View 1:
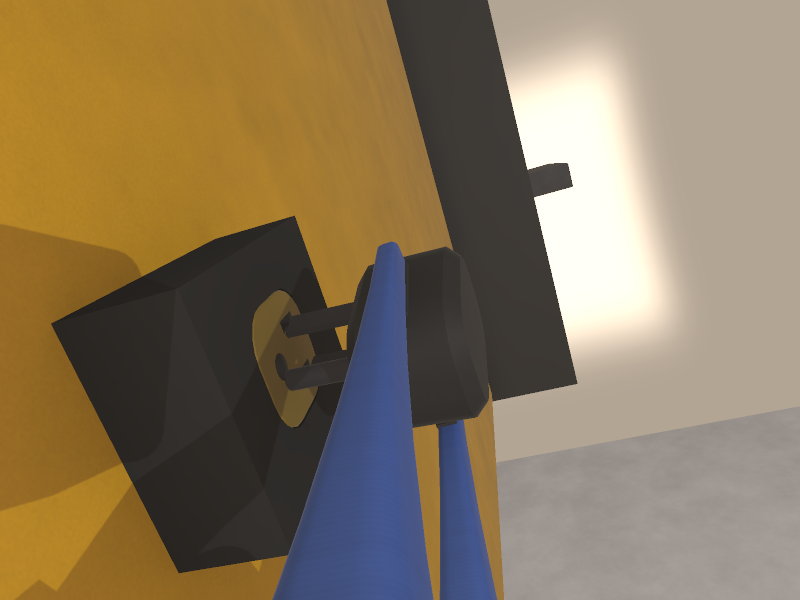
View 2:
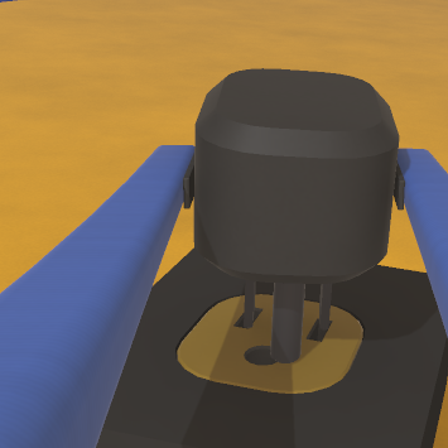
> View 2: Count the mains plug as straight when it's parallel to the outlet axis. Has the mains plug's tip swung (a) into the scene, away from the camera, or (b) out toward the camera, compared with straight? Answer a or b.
a
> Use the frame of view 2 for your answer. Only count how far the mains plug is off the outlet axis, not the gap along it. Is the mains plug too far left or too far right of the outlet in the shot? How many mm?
Right, 1.9 mm
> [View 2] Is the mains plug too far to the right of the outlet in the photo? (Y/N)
Y
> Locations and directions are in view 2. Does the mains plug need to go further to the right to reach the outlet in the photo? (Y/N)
N
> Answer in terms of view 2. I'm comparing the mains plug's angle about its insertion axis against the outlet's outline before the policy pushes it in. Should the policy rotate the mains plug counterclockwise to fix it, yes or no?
No.
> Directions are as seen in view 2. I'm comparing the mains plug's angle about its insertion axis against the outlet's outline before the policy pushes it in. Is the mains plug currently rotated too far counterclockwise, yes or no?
Yes.
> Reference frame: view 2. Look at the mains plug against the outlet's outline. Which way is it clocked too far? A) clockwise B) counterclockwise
B
